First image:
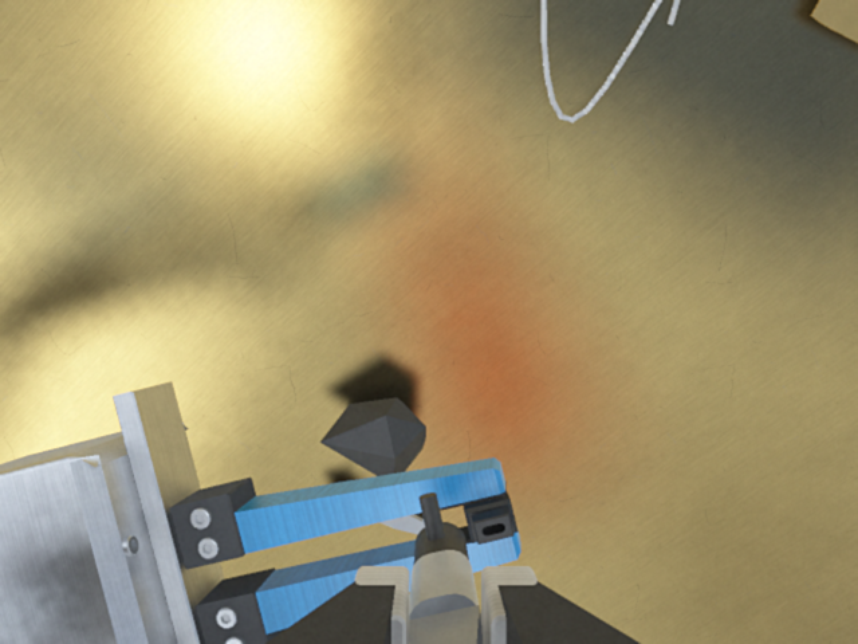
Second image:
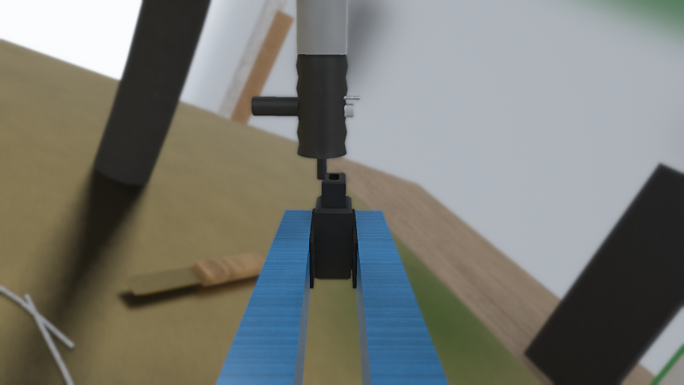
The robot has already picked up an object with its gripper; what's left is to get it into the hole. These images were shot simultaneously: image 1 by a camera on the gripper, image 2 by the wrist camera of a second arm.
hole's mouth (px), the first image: (493, 529)
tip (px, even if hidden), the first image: (440, 537)
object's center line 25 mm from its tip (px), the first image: (442, 576)
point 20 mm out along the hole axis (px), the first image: (502, 558)
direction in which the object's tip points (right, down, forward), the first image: [0.00, -0.01, 1.00]
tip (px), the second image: (321, 177)
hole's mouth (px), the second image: (334, 176)
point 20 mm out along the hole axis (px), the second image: (334, 89)
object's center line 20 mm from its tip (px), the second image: (322, 77)
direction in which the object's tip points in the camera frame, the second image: [-0.01, 0.96, 0.28]
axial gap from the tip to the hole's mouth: 3.3 mm
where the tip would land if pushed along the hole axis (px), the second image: (321, 192)
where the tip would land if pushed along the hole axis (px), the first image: (439, 532)
